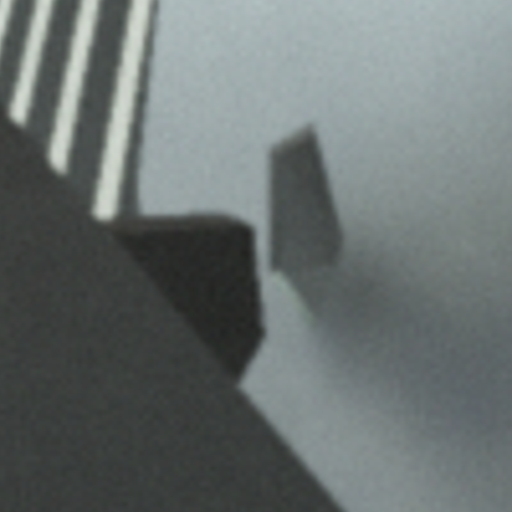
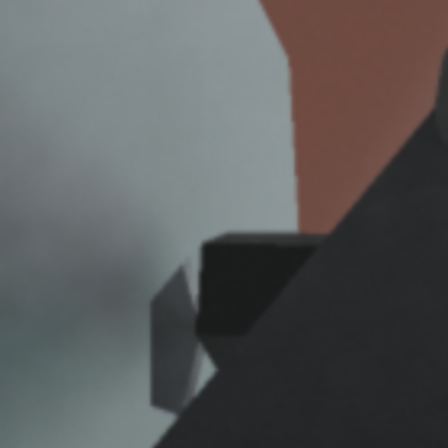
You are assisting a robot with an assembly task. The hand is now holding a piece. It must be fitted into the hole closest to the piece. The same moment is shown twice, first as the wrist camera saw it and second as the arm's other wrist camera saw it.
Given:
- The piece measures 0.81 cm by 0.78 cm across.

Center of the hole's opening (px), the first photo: (300, 224)
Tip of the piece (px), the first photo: (239, 292)
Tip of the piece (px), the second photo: (216, 298)
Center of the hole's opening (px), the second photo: (178, 344)
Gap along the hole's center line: 3 mm
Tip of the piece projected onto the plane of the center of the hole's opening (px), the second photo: (170, 296)
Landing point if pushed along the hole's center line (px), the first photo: (295, 288)
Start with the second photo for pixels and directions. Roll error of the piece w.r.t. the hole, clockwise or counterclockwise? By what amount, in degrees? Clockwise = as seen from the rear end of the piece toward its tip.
17° clockwise
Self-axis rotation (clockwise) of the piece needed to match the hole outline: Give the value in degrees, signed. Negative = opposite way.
-17
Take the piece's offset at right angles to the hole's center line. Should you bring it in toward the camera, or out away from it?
Out away from it
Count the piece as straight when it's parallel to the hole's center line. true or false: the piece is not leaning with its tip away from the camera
true
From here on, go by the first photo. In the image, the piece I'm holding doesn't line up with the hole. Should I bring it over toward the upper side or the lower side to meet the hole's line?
upper
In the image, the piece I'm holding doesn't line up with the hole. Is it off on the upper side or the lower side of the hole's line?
lower
